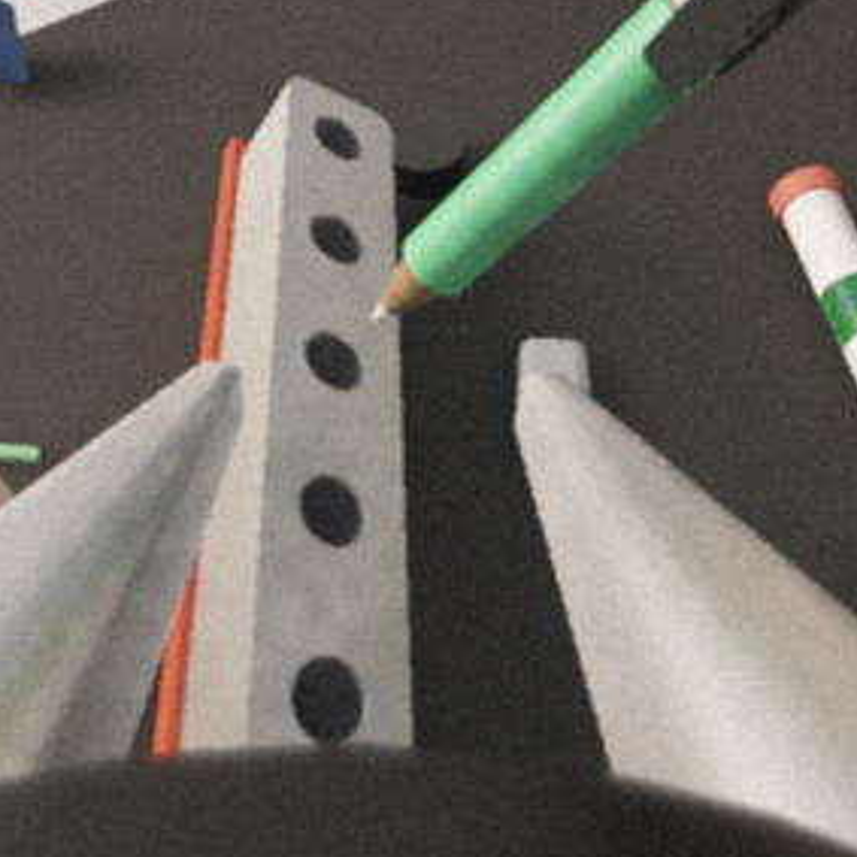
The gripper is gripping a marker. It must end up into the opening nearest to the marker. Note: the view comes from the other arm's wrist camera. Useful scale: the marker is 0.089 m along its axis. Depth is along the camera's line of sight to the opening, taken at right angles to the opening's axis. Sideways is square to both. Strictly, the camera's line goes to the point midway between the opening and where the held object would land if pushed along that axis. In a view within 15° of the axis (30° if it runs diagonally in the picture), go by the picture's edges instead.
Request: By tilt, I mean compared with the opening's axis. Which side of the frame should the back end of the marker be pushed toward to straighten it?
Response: Left
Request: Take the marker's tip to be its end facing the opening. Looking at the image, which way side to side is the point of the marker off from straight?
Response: Left
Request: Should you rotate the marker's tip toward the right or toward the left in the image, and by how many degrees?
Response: Toward the right, 3.0°
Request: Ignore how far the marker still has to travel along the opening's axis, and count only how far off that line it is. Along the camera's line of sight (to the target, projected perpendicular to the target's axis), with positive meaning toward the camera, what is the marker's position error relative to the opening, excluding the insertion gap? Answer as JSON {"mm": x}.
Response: {"mm": 5}
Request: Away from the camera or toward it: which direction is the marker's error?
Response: Toward the camera.
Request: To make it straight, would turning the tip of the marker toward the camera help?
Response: No
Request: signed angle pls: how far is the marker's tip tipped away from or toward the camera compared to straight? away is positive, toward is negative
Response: -4.5°
